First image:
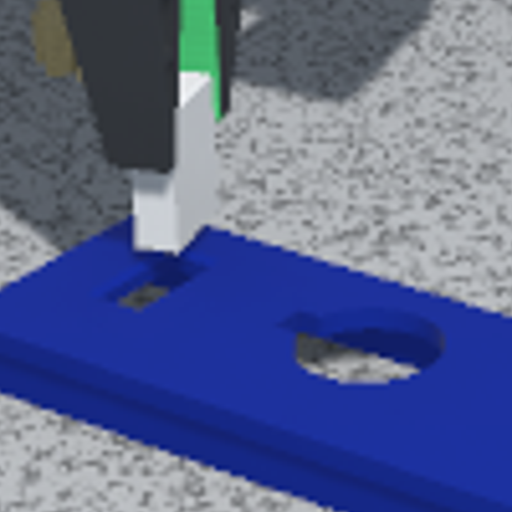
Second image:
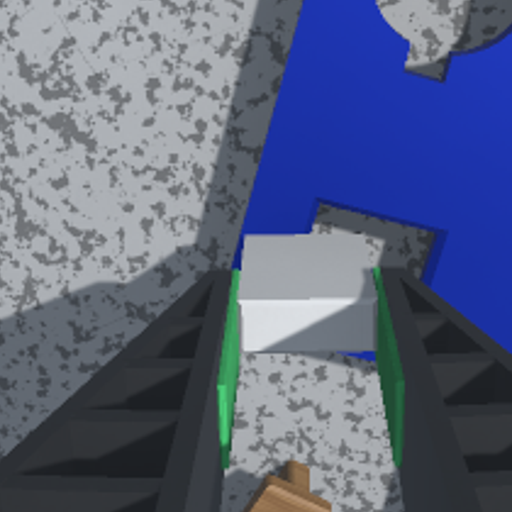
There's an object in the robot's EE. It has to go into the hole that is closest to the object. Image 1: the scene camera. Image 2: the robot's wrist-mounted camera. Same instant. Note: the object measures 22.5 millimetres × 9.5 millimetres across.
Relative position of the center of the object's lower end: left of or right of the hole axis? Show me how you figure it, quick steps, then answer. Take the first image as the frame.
Leading end at (179, 230), hole at (154, 276)
Gap along the axis ≈ 4.7 mm
Pushed straight in, it lands at (180, 250)
Its miss has a component of 27.1 px right
Scale that way ≈ 4.74 px/mm
Offset = 27.1 / 4.74 = 5.7 mm
=> Right

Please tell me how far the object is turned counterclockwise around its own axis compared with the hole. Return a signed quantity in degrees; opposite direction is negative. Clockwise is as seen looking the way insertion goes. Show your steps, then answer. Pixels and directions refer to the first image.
Across its leading end, its midline runs from (161, 228) to (196, 232)
Matched to the hole, that would run from (164, 226) to (193, 235)
So it's rolled about 16° counterclockwise
=> 16

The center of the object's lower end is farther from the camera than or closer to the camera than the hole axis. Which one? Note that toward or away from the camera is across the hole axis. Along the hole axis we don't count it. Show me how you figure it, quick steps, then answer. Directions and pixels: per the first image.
The first image: leading end at (179, 230), hole at (154, 276)
The second image: leading end at (304, 256), hole at (372, 247)
Let g be the gap along the axis, d the offset away from the first image's camera, and s the offset to the right in the first image
s ≈ 5.7 mm
In the first image it looks 9.6 mm out along the axis: 0.89 g + 0.45 d = 9.6
In the second image it looks -12.8 mm across the axis (right is positive): -0.97 d - 0.23 s = -12.8
Solving: g = 4.8 mm, d = 11.8 mm
=> Farther
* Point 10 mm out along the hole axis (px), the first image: (151, 234)
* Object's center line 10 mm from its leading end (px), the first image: (176, 188)
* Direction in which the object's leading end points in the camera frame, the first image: [-0.02, 0.89, 0.45]
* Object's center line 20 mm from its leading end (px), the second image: (306, 297)
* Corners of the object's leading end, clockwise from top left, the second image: (249, 237), (360, 235), (359, 275), (250, 277)
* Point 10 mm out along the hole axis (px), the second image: (376, 266)
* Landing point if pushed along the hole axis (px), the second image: (304, 248)
